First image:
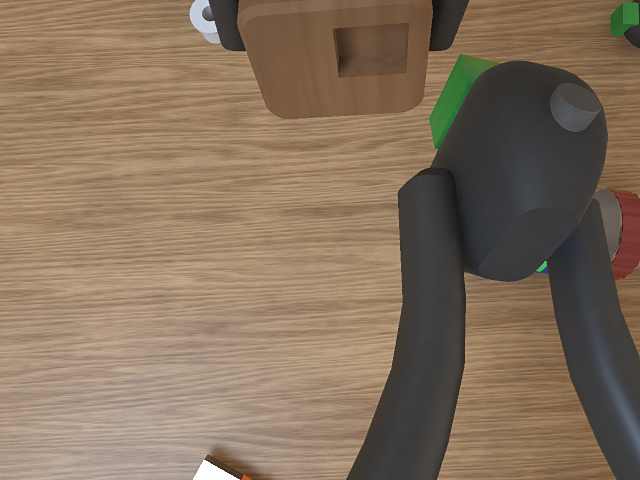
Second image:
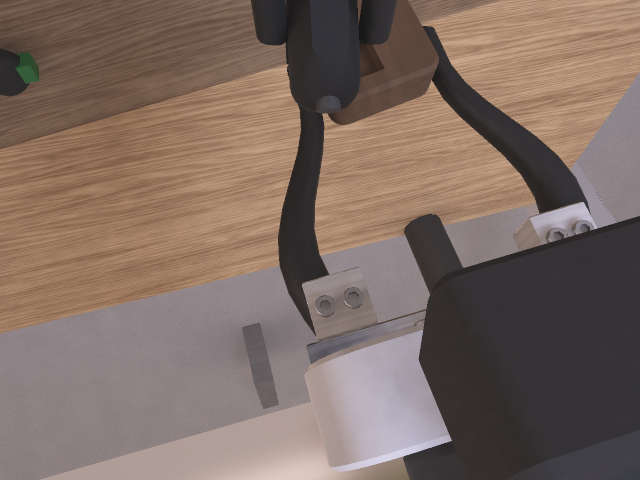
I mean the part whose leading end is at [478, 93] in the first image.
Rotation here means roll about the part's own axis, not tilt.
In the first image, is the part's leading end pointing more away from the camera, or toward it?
Away
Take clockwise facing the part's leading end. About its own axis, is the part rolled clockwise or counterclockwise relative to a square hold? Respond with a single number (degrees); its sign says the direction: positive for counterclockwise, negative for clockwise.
-2
